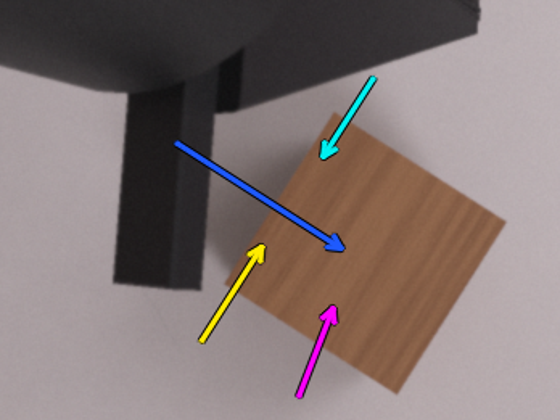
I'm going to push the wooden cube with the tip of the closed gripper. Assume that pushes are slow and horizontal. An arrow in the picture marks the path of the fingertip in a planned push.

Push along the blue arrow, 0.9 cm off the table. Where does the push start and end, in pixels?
From [177, 143] to [341, 248]

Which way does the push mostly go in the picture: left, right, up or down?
right

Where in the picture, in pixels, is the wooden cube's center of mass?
[356, 253]

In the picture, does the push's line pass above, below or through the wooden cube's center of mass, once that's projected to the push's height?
Through it

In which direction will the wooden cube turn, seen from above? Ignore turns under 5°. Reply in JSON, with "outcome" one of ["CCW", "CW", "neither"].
{"outcome": "neither"}
